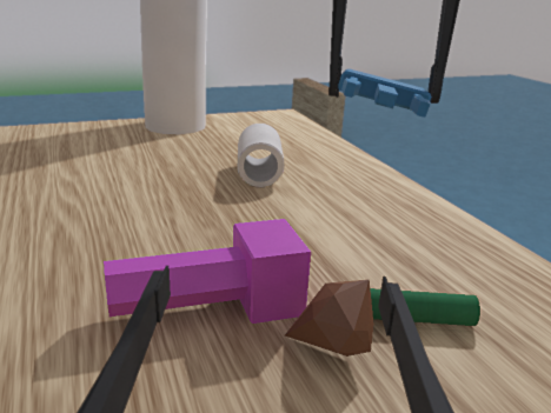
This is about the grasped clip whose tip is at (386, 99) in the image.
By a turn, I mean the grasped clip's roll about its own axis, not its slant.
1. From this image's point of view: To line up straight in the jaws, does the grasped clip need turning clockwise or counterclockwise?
Counterclockwise
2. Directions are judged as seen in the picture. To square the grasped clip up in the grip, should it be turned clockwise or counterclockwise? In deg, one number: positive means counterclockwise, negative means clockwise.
11
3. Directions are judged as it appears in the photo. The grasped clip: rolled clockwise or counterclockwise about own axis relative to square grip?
Clockwise
